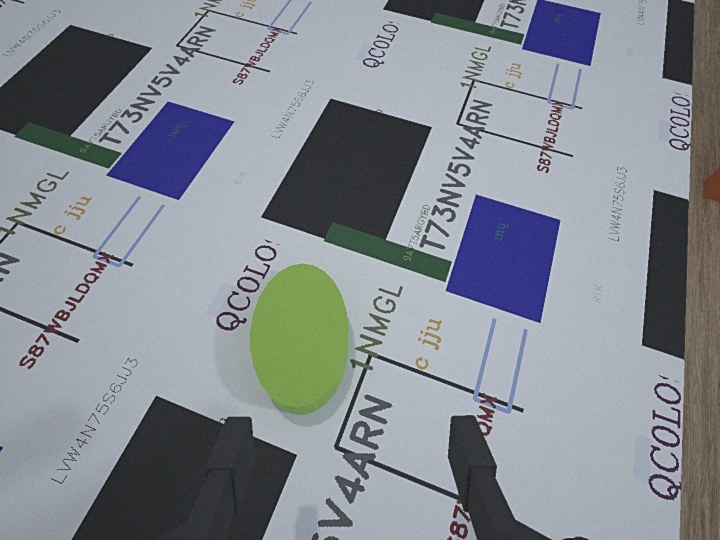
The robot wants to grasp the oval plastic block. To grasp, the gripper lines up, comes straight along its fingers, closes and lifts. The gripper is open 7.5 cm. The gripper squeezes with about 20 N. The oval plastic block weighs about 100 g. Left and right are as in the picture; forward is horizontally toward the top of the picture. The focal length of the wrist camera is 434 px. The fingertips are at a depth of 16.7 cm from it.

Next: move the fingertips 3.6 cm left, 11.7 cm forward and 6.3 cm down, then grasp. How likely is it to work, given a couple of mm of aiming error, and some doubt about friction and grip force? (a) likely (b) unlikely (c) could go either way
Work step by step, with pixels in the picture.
Open fingertips: (237, 253) and (355, 253)
Their height above the table: 4.0 cm
Way in: clear.
Between the pads: nothing. They close 1.0 cm to the side of it.
Answer: b

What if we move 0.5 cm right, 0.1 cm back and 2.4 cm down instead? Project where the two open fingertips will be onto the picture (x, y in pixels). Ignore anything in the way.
(277, 446) and (450, 445)

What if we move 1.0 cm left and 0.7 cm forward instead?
(230, 418) and (422, 417)
